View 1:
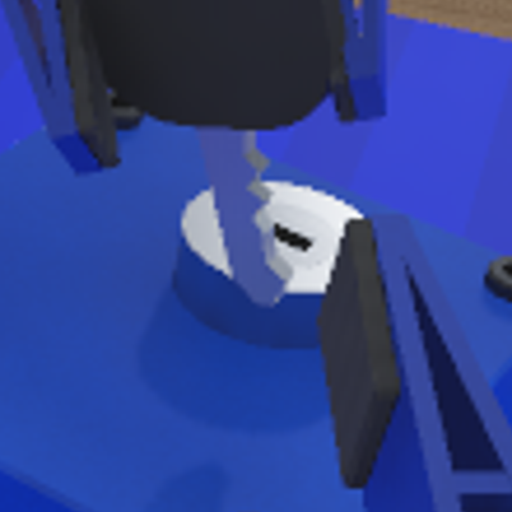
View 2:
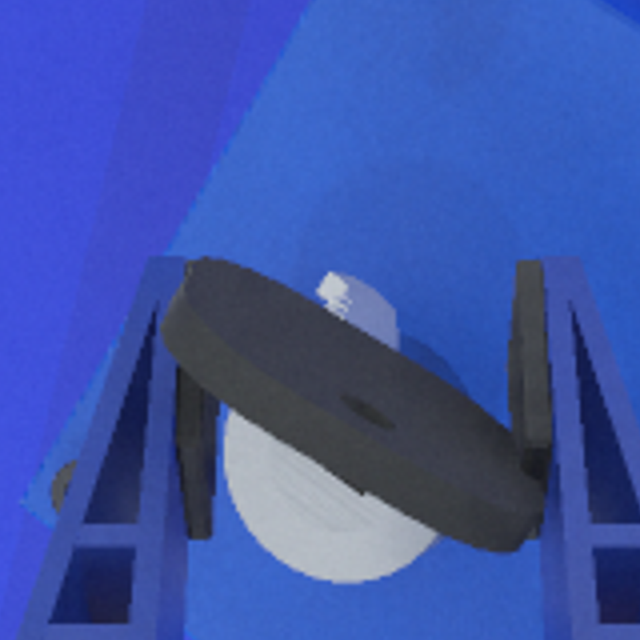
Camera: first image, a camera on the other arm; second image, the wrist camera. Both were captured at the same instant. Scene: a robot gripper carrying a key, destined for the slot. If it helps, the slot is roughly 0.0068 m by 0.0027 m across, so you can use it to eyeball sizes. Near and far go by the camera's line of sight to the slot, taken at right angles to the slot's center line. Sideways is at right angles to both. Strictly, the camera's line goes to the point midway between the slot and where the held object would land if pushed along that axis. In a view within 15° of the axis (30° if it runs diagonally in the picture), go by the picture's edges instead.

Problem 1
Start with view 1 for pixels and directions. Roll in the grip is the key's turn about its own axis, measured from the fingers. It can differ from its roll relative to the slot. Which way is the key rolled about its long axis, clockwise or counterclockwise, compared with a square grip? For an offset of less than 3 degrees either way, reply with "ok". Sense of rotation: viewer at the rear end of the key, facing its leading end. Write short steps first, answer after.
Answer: Across its leading end, its midline runs from (261, 298) to (277, 300)
Square in the fingers, that would run from (259, 301) to (278, 297)
So it's rolled about 32° clockwise
=> clockwise

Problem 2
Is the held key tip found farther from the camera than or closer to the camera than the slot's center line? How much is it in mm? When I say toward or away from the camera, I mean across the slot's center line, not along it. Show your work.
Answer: View 1: leading end at (269, 299), slot at (280, 234)
View 2: leading end at (356, 293), slot at (337, 459)
Let g be the gap along the axis, d the offset away from view 1's camera, and s the offset to the right in view 1
s ≈ 0.1 mm
In view 1 it looks -6.4 mm out along the axis: 0.85 g + 0.53 d = -6.4
In view 2 it looks -11.2 mm across the axis (down is positive): 0.8 d - 0.6 s = -11.2
Solving: g = 1.2 mm, d = -13.9 mm
=> closer, 13.9 mm

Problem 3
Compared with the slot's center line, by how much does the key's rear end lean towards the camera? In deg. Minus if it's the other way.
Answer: -3

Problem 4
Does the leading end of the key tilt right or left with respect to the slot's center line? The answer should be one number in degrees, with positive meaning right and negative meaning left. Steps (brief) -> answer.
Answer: Leading end at (269, 299)
30 mm back along its center line: (204, 14)
If it were straight, that would be at (323, 22)
The difference has a component of 119.2 px left
At about 11.34 px/mm, that's 119.2 / 11.34 = 10.5 mm
Its rear end leans asin(10.5 / 30) = 20° that way, so its leading end points right
=> 20

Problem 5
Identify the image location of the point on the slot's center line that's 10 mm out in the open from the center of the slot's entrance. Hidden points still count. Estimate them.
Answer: (297, 150)

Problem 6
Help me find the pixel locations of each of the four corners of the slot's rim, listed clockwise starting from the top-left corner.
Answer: (245, 226), (258, 216), (316, 241), (303, 252)

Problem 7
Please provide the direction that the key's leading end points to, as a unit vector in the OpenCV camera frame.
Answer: [0.27, 0.88, 0.40]

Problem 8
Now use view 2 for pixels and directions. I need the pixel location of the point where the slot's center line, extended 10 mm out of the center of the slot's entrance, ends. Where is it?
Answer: (291, 482)

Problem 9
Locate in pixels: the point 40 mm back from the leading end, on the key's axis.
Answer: (354, 429)

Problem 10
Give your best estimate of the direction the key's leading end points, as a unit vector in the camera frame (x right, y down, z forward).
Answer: [0.00, -0.18, 0.98]

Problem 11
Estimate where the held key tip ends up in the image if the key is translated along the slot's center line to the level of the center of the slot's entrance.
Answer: (361, 291)

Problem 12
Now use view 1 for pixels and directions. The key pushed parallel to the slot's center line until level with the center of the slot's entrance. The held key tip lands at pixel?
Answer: (267, 309)

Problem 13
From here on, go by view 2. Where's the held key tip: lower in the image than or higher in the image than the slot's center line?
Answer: higher

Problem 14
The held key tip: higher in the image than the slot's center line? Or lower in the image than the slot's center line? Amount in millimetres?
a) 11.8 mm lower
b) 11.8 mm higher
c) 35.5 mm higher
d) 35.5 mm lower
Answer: b
